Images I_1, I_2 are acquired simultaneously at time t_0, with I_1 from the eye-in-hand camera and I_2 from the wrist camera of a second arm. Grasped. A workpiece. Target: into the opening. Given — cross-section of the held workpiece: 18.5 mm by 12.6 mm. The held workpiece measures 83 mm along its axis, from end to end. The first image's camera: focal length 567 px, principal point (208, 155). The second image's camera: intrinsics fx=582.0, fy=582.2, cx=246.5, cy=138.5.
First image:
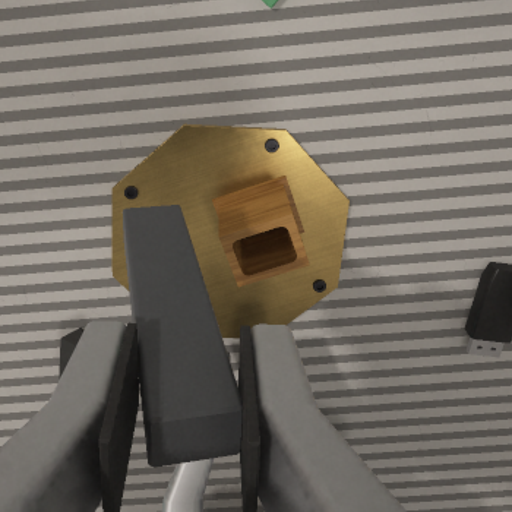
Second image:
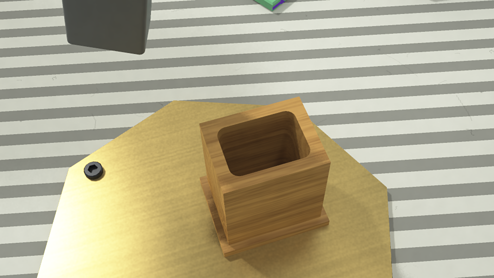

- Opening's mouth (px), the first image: (264, 251)
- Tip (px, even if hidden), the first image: (152, 223)
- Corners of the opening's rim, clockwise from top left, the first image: (230, 242), (286, 224), (298, 260), (243, 277)
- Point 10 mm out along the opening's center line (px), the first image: (267, 265)
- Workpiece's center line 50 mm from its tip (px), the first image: (173, 325)
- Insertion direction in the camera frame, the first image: [0.01, -0.32, 0.95]
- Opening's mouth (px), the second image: (263, 142)
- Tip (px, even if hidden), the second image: (109, 30)
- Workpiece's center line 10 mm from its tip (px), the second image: (109, 3)
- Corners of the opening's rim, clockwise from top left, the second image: (214, 129), (292, 108), (313, 155), (232, 178)
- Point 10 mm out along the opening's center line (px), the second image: (263, 118)
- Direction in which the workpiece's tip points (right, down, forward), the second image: [-0.18, 0.48, 0.86]
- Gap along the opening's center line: 19 mm
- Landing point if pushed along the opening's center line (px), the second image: (124, 79)
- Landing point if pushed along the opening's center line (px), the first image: (157, 200)

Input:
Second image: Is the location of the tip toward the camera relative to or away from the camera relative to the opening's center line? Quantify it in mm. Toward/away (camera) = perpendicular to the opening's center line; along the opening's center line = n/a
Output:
Away, 27 mm

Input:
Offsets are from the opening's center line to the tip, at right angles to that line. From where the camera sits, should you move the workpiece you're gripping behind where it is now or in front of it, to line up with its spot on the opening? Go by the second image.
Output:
In front

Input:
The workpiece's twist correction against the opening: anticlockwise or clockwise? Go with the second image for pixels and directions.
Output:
The twist correction is anticlockwise.

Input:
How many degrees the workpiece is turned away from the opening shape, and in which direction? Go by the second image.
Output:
21° clockwise

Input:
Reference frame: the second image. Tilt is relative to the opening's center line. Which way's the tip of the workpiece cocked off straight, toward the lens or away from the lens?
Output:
Away
